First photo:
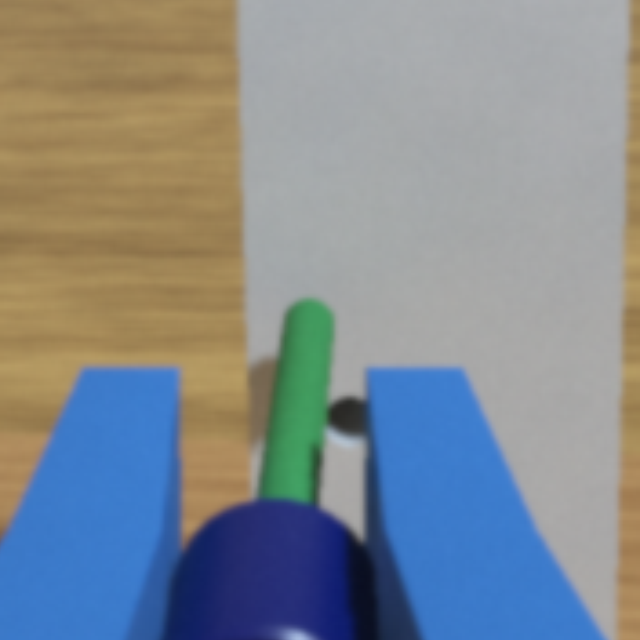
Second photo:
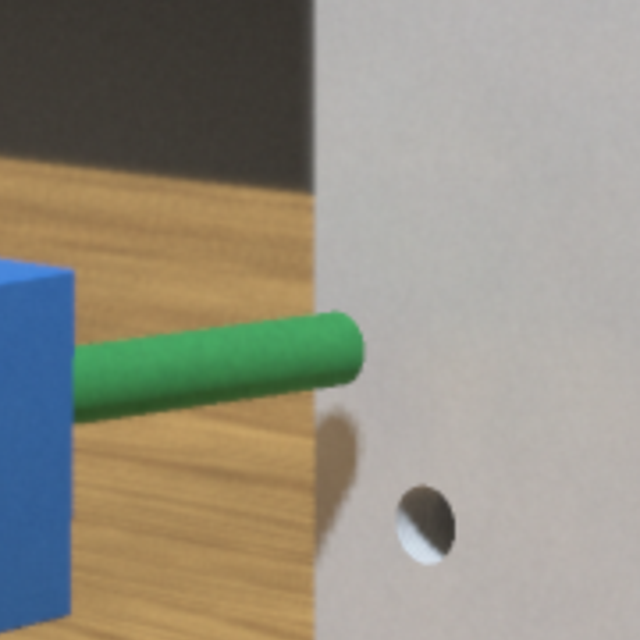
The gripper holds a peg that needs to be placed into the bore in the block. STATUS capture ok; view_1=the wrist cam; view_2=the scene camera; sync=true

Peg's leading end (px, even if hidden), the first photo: (309, 320)
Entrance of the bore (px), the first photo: (350, 421)
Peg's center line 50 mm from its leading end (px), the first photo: (271, 632)
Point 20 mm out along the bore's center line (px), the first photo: (359, 531)
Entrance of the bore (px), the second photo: (425, 524)
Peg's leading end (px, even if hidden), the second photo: (344, 347)
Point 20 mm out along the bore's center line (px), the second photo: (175, 576)
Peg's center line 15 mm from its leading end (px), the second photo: (143, 376)
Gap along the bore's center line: 3.1 mm
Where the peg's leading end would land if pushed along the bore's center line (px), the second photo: (382, 341)
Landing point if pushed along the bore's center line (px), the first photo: (308, 307)
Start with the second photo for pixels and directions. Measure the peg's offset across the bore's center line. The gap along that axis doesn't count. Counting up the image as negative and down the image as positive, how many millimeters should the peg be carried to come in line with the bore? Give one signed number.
+10.4 mm
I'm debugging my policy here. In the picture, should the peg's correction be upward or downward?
Downward
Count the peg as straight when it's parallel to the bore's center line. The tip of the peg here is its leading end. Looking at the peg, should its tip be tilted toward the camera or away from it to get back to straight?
away
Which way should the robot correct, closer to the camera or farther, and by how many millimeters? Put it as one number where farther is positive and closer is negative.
-0.7 mm
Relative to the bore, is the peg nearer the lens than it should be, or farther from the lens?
Farther
